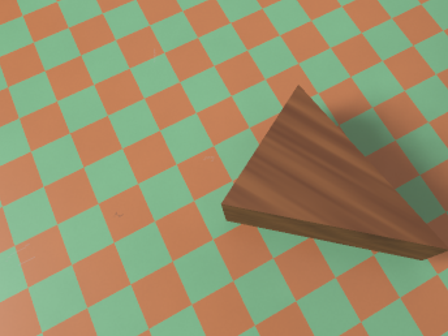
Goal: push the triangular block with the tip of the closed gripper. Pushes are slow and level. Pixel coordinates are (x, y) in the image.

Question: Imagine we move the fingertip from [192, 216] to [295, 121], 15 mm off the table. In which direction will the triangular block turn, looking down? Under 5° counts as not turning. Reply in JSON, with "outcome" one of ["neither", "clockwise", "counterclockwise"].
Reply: {"outcome": "clockwise"}
